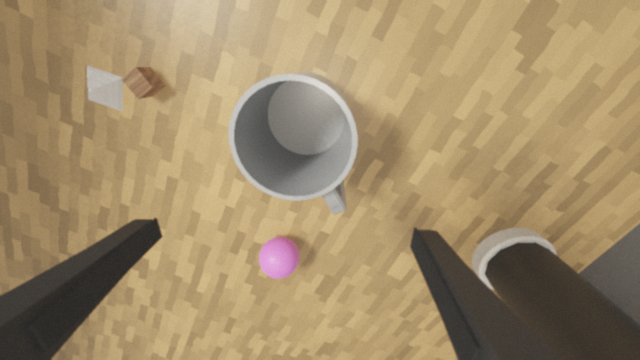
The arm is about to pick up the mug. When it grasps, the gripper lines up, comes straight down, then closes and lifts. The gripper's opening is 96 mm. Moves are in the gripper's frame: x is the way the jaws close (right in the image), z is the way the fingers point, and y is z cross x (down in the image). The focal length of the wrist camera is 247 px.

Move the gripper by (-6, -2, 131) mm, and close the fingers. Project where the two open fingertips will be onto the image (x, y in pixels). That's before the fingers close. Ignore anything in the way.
(248, 136) and (359, 139)

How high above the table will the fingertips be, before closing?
56 mm

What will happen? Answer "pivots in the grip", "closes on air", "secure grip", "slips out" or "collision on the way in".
secure grip
